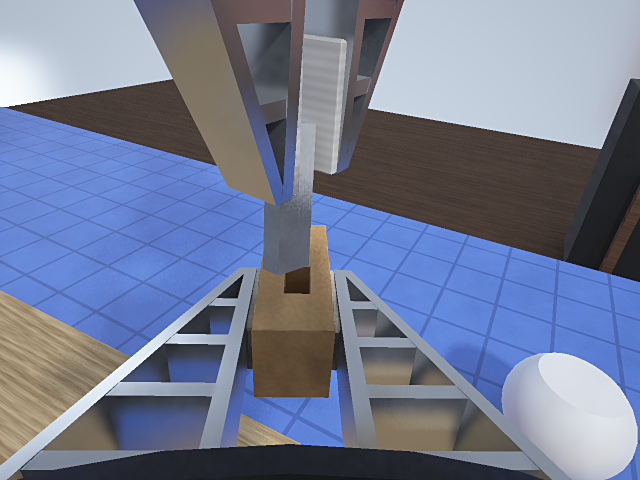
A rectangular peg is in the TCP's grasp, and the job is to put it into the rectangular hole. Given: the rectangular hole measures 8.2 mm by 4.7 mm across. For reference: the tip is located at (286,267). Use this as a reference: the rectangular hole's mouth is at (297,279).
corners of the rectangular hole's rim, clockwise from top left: (285,265), (310,266), (310,293), (283,292)
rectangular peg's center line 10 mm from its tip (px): (288,209)
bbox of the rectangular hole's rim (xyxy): [283, 265, 310, 293]
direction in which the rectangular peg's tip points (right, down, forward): [-0.06, 0.95, 0.29]
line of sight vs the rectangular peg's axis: 68.9 degrees
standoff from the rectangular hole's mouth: 5.1 mm
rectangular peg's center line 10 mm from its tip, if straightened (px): (287,215)
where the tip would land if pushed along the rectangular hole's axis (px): (285,290)
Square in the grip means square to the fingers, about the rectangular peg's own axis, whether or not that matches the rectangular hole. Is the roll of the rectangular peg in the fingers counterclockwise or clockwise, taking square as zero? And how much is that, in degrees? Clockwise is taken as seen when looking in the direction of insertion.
clockwise, 7.1 degrees
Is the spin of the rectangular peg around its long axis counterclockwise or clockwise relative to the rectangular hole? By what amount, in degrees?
clockwise, 44.6 degrees
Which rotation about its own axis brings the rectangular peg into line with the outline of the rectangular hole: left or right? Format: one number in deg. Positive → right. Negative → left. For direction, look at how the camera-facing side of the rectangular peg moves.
+44.6
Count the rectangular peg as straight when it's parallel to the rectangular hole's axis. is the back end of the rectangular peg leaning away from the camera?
yes
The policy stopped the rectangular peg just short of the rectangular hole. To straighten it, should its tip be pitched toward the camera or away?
Its tip should be pitched away from the camera.
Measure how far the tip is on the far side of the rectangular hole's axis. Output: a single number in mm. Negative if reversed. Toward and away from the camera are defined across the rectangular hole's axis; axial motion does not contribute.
-3.5
